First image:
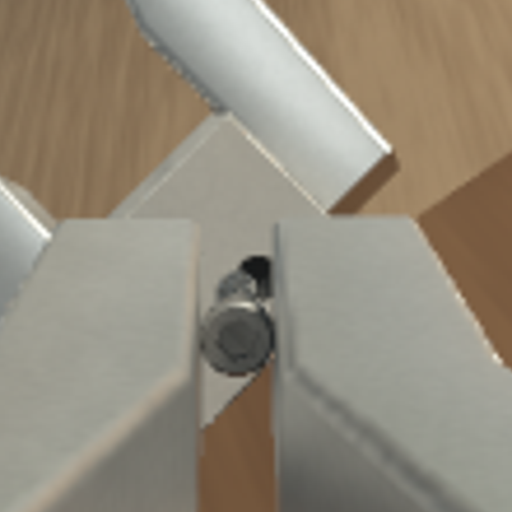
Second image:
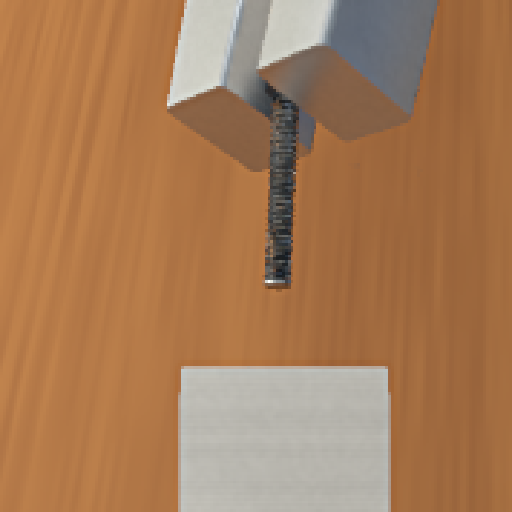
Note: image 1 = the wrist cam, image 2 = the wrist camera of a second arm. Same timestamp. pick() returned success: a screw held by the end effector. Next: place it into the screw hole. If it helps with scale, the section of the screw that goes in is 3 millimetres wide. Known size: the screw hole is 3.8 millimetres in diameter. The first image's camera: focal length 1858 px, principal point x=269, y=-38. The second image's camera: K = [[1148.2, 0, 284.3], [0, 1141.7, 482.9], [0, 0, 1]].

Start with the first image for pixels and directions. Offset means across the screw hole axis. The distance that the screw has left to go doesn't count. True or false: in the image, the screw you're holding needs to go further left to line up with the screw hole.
False
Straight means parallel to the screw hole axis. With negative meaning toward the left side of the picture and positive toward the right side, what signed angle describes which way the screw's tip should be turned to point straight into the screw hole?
-2°
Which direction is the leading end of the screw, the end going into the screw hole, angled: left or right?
right
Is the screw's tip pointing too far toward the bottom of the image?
No
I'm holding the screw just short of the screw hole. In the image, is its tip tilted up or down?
Up
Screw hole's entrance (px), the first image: x=258, y=278
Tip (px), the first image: x=236, y=290
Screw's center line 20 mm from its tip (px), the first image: x=237, y=330
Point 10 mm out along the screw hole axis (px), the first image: x=264, y=290
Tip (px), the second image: x=277, y=286
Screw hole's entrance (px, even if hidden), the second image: x=263, y=390
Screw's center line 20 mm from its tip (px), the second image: x=286, y=103
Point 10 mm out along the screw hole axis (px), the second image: x=263, y=297
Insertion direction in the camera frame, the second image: [0.00, 0.99, -0.11]
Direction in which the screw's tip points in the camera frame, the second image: [-0.05, 0.99, -0.11]
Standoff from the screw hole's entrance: 10.8 mm
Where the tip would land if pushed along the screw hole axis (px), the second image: x=277, y=387
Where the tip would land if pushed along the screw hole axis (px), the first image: x=232, y=277
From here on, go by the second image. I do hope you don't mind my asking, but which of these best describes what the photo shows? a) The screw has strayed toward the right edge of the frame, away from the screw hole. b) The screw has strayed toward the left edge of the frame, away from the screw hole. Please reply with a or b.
a
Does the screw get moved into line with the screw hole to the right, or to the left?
left
